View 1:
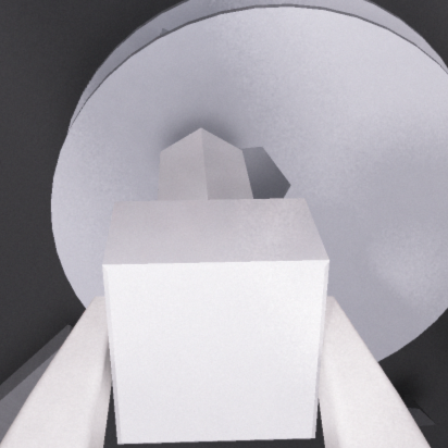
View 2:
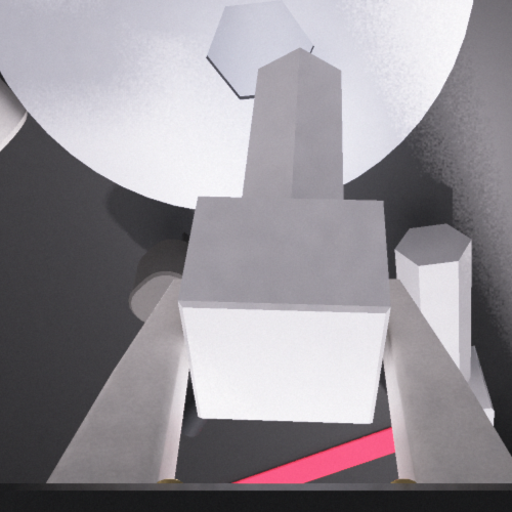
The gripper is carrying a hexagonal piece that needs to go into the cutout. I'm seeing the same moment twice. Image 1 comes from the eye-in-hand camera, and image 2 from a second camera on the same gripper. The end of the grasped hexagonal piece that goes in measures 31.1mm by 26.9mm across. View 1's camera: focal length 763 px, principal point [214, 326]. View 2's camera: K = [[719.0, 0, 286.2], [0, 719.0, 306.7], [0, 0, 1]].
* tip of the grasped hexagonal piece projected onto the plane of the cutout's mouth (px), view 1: [201, 163]
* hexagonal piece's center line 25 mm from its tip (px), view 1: [203, 201]
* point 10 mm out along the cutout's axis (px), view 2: [258, 63]

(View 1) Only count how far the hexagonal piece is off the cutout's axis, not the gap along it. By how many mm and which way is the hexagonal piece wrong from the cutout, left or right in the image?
12.9 mm left

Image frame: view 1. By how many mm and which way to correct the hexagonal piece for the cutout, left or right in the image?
12.9 mm right
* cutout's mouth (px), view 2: [259, 52]
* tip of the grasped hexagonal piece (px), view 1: [201, 173]

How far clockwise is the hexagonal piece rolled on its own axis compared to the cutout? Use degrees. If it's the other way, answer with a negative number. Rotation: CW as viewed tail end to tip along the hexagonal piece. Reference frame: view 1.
-24

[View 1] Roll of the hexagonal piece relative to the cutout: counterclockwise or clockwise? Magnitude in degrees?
24° counterclockwise
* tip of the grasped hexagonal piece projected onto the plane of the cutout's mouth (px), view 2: [299, 82]

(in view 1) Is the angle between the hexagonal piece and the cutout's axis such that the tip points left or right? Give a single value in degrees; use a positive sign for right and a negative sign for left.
-3

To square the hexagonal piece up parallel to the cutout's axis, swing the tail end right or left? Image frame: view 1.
left
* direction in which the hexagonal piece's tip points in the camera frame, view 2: [0.04, -0.75, 0.66]

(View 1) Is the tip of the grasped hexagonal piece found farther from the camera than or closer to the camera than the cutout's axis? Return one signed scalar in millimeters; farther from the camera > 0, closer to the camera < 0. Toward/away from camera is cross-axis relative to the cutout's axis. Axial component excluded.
-10.4
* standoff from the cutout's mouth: 7.4 mm
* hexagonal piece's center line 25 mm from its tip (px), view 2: [297, 135]
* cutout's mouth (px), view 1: [239, 189]
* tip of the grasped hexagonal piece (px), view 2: [299, 91]
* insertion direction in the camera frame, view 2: [0.00, -0.64, 0.77]

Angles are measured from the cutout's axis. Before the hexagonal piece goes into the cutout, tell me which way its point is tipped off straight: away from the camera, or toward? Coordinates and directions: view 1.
Away

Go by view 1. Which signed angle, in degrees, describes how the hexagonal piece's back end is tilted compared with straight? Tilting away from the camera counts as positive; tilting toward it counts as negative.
-9°
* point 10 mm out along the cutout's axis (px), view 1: [240, 204]
